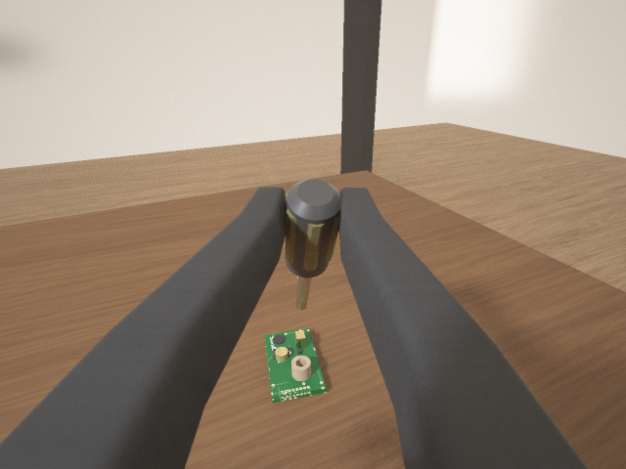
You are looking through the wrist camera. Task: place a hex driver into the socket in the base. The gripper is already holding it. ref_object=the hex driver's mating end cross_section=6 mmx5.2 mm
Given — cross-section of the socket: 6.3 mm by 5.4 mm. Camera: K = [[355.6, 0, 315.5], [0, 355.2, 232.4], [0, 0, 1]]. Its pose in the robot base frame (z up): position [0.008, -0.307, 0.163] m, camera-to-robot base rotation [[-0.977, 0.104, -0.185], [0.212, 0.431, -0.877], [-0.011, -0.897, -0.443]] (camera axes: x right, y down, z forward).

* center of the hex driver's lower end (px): (301, 305)
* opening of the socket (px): (300, 362)
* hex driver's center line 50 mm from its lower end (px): (308, 248)
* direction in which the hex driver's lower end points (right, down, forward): [-0.09, 0.59, 0.80]
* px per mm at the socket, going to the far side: 1.4
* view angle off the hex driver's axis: 25°
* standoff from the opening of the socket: 42.3 mm
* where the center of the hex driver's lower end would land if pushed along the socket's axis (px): (303, 368)
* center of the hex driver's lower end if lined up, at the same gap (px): (298, 300)
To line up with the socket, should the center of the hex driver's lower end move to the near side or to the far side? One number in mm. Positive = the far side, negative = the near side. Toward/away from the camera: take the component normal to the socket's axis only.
+4.3
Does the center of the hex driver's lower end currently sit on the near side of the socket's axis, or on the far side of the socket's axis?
near side
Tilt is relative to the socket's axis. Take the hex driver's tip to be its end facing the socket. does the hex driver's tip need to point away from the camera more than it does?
no
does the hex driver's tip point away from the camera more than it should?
yes
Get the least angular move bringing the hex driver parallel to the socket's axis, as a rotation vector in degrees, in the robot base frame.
[28, 0, 0]
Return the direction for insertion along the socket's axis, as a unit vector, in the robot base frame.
[0.00, 0.00, -1.00]
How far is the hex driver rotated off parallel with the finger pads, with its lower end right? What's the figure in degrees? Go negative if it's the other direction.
-6
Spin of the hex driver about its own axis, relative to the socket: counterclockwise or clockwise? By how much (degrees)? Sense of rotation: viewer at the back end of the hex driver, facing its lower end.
Can't tell exactly from this view: probably between 38° clockwise and 10° clockwise. I'd look again from closer, or from another side.
